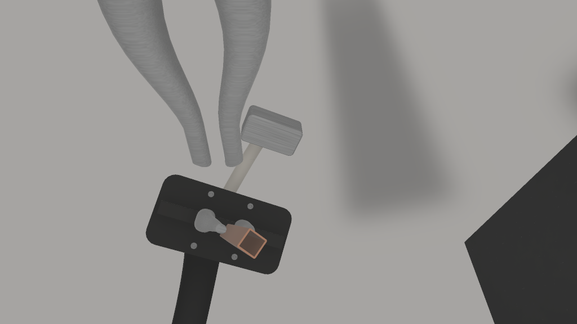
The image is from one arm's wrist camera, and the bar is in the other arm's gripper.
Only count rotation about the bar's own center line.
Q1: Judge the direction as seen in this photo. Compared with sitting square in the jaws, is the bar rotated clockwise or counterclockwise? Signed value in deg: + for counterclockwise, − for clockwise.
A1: -19
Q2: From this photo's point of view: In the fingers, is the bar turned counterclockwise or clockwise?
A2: clockwise
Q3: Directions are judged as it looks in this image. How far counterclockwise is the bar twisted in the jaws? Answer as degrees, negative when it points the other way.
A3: -19
